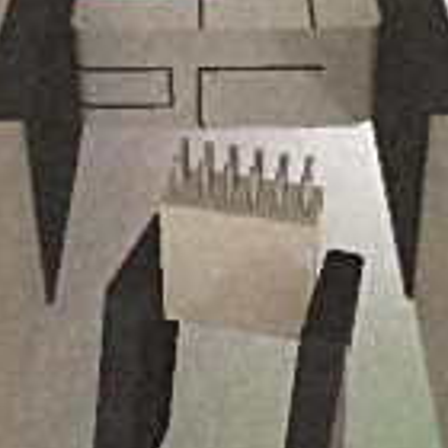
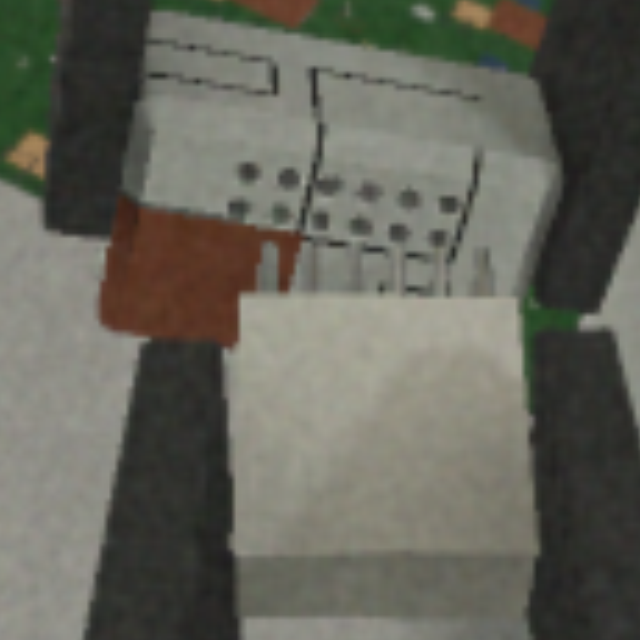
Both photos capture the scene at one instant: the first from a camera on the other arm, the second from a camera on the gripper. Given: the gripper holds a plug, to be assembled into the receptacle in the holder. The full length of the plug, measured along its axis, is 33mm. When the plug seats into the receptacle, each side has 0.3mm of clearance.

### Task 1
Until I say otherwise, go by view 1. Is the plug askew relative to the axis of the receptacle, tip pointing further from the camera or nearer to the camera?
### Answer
Nearer
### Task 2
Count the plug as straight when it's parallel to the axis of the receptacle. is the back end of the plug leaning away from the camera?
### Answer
yes
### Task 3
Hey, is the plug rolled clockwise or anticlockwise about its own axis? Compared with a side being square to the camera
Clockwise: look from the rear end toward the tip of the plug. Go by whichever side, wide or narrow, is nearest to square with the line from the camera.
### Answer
Anticlockwise
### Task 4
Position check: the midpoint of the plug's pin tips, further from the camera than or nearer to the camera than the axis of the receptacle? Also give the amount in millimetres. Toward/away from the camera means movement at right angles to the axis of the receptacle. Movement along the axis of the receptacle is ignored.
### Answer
0.0 mm
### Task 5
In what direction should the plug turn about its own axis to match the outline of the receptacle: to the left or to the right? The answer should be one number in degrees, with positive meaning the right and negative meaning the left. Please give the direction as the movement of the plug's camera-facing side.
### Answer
11.4
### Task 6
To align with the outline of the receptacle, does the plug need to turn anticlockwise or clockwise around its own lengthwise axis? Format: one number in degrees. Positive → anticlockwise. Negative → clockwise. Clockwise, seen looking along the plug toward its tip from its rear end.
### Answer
-11.4
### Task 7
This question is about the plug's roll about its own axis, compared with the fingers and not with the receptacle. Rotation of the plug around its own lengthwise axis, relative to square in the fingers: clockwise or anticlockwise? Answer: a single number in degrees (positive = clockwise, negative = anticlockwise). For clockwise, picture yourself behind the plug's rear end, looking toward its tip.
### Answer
3.7
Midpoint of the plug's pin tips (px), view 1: [244, 158]
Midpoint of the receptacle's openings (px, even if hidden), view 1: [228, 110]
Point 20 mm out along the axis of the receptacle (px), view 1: [229, 228]
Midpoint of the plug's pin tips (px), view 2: [374, 266]
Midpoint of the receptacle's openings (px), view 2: [344, 208]
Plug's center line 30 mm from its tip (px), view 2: [382, 554]
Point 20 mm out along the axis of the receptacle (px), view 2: [361, 353]
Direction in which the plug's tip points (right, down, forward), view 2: [-0.02, -0.80, 0.60]
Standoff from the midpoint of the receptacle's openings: 7.8 mm
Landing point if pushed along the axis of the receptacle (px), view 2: [367, 212]
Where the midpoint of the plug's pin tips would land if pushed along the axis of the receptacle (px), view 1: [244, 110]
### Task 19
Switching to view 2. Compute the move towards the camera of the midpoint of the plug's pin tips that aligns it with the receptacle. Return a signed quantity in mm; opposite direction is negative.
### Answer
0.7
